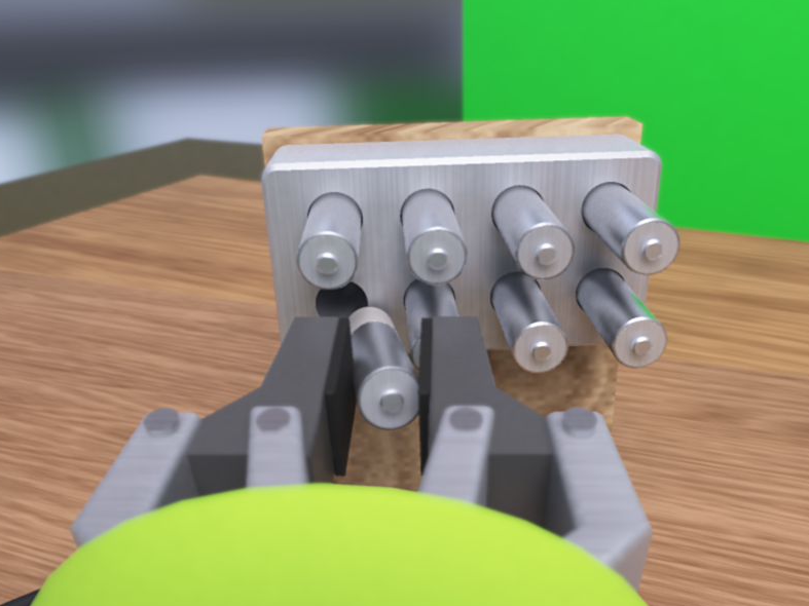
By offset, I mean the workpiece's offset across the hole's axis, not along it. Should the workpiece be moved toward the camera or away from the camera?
toward the camera
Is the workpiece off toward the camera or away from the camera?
away from the camera
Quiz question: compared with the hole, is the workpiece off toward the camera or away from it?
Away from it
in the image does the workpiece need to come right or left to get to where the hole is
left
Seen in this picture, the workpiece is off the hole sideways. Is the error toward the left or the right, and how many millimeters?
Toward the right, 6 mm
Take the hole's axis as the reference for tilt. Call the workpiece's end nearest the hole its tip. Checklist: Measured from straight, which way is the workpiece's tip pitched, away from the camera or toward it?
The tip is pitched 11° away from the camera.
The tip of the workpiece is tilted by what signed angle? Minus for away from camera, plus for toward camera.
-11°
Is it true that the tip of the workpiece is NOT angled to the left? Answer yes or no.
no
